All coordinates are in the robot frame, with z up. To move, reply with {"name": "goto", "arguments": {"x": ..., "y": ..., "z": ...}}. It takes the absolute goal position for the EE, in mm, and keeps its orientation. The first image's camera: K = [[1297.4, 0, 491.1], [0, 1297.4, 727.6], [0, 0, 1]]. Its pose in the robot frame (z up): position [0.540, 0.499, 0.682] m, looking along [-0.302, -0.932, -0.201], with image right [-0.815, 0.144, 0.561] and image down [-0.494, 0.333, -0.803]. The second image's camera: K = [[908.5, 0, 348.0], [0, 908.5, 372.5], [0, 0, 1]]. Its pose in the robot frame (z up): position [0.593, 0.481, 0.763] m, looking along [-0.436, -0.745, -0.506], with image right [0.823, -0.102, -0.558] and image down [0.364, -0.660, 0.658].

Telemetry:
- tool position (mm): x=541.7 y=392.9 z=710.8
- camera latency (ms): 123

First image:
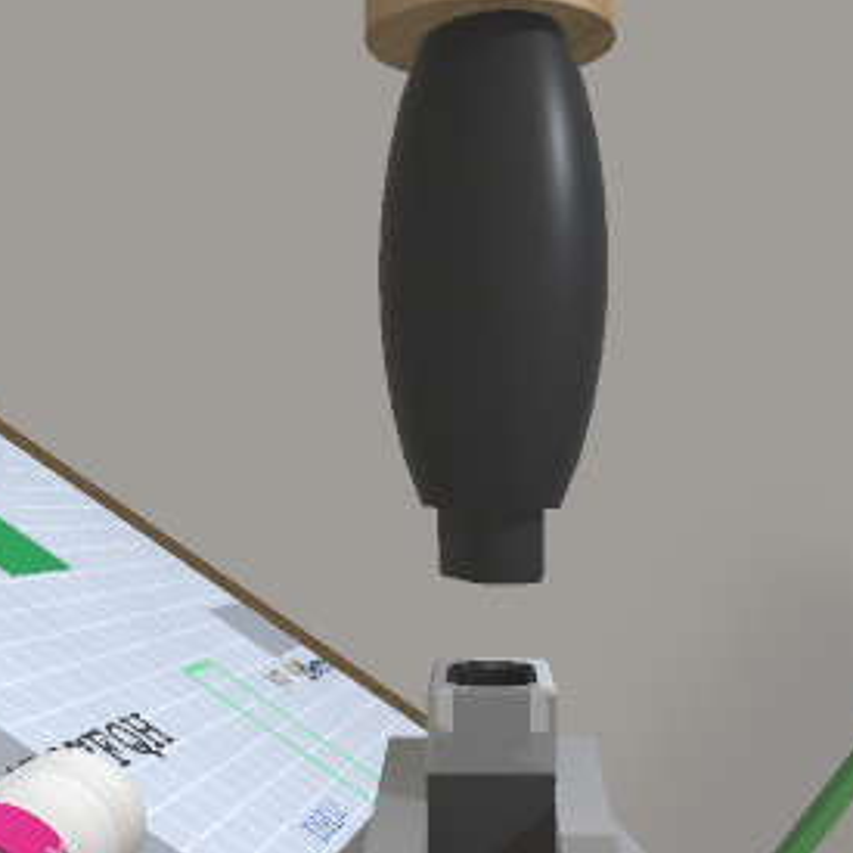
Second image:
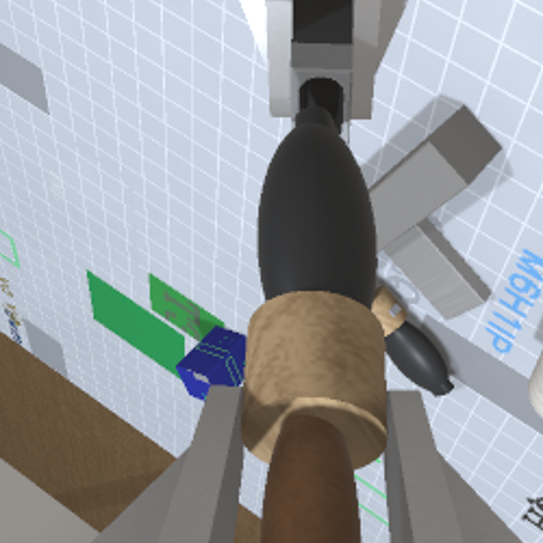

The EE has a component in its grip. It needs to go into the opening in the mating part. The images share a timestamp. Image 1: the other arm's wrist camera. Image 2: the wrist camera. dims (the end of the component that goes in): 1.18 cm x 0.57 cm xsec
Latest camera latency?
123 ms
